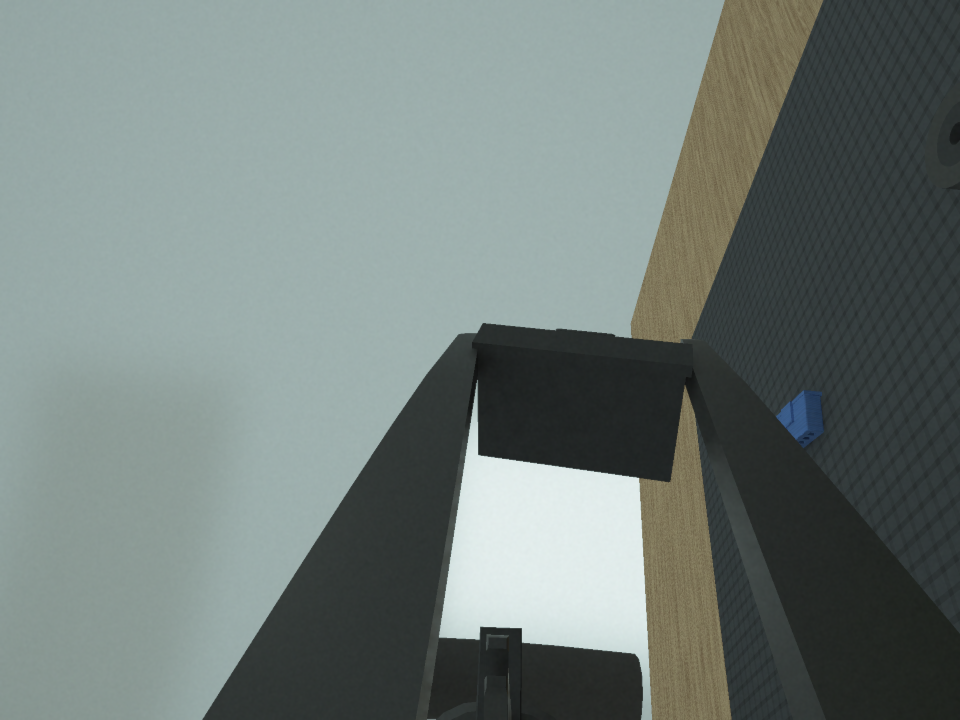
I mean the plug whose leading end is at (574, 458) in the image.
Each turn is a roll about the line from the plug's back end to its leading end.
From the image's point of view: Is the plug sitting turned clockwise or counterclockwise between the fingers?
clockwise
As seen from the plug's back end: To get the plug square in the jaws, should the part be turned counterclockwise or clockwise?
counterclockwise
